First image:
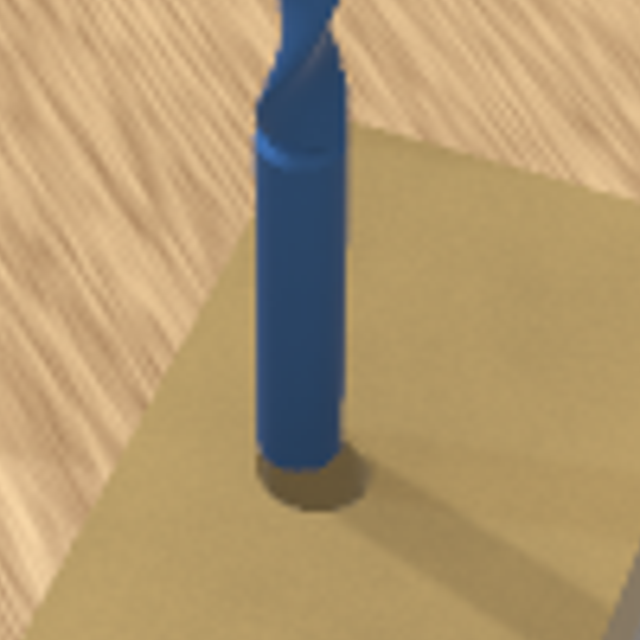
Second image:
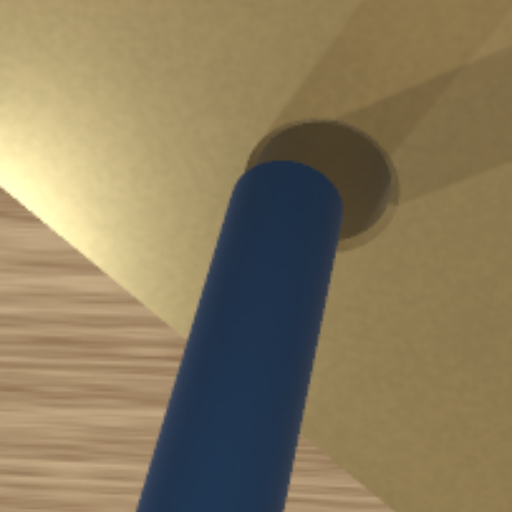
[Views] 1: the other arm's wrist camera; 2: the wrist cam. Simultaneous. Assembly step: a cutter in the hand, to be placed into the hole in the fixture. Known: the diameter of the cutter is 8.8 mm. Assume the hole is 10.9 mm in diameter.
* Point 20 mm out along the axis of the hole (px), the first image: [326, 333]
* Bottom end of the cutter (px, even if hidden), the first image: [299, 444]
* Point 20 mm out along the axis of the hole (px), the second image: [286, 335]
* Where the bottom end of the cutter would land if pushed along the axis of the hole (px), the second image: [290, 193]
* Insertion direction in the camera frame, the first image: [0.00, 0.66, 0.75]
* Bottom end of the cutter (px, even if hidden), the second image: [288, 201]
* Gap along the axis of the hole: 1.3 mm
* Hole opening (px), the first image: [315, 467]
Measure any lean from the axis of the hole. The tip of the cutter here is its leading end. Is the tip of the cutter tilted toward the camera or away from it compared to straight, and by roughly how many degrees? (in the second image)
Toward the camera, 3°
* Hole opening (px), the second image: [321, 187]
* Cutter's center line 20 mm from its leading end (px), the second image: [247, 364]
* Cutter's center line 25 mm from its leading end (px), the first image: [300, 276]
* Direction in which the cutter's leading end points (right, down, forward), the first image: [0.05, 0.65, 0.76]
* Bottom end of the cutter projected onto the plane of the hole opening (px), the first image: [299, 453]
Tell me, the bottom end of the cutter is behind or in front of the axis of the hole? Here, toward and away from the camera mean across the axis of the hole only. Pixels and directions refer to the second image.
Behind
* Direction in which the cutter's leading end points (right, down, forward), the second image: [0.12, -0.51, 0.85]
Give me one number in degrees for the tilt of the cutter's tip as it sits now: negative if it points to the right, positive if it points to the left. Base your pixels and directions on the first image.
-3°
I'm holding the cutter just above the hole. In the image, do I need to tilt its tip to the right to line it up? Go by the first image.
No
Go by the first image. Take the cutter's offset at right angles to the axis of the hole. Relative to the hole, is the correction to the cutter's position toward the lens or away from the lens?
Toward the lens
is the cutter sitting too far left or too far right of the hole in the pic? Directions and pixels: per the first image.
too far left
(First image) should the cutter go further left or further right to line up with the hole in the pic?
further right
